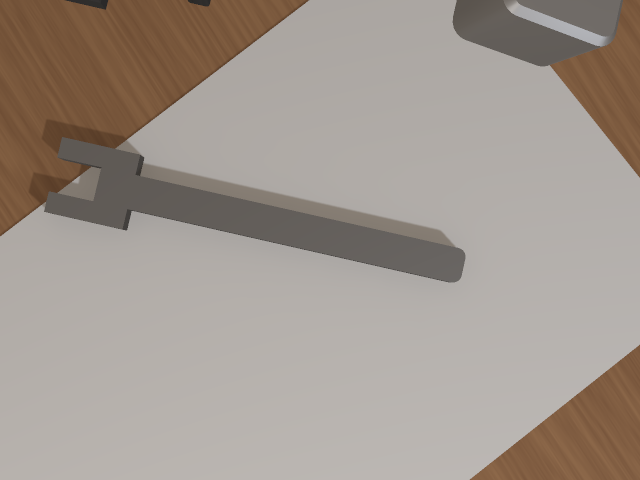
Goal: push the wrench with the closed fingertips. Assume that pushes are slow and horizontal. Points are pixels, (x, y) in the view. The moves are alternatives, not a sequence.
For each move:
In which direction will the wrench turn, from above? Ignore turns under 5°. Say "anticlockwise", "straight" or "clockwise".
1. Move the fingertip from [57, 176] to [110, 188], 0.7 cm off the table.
straight
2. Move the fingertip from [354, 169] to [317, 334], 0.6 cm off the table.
clockwise
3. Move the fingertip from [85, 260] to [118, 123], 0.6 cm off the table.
clockwise
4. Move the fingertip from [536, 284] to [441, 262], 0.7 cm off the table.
straight
